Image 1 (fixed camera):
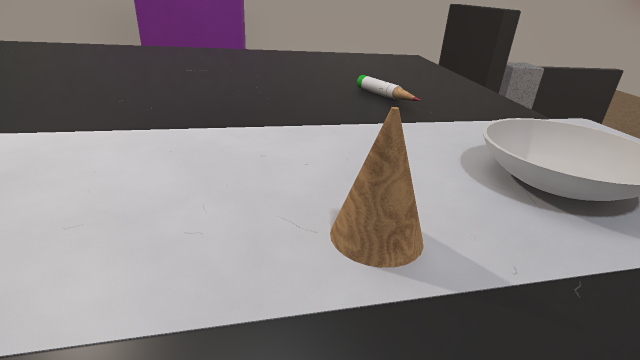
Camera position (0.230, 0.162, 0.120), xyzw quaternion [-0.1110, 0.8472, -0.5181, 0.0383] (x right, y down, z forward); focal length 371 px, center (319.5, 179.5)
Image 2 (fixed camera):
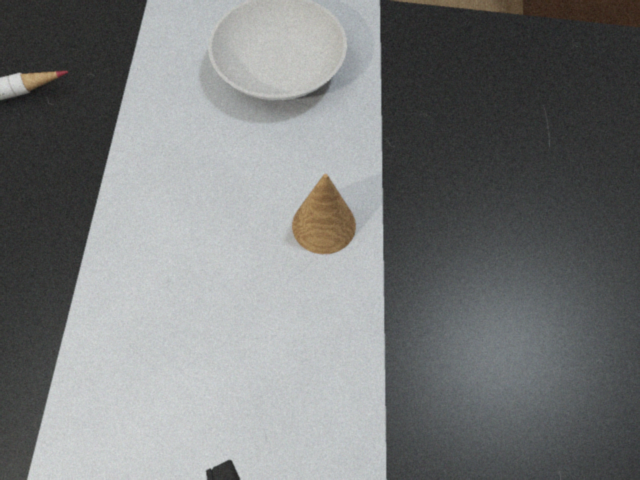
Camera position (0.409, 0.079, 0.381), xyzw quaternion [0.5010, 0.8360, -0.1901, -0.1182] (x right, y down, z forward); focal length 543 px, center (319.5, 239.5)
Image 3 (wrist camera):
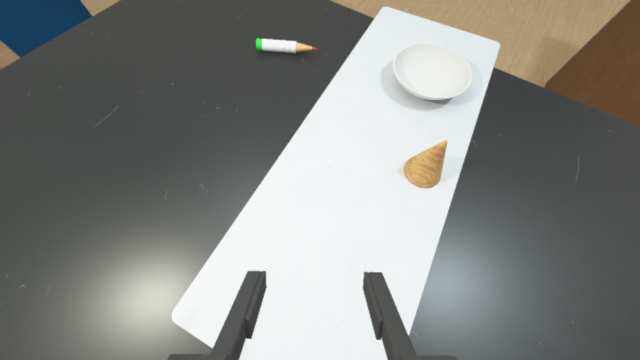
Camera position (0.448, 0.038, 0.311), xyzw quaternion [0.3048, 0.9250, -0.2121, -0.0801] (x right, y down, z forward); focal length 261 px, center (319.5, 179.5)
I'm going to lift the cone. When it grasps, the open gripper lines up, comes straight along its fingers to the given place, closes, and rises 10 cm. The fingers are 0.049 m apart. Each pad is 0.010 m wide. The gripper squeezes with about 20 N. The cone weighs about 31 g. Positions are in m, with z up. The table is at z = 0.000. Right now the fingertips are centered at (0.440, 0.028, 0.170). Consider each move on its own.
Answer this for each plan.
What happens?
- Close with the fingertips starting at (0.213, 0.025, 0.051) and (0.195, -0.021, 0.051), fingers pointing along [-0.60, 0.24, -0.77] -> The fingers miss it, and close on air.
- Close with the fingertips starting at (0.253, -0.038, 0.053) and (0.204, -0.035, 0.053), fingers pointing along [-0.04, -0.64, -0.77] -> The fingers miss it, and close on air.
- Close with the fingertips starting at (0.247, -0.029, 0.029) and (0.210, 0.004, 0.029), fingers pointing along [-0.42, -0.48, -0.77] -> It's held firmly, and lifts cleanly.
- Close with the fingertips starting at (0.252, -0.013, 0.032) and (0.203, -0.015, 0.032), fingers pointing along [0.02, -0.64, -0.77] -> It's held firmly, and lifts cleanly.
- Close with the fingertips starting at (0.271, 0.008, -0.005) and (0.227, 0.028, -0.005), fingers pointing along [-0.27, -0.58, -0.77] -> A finger hits the table on the way in.
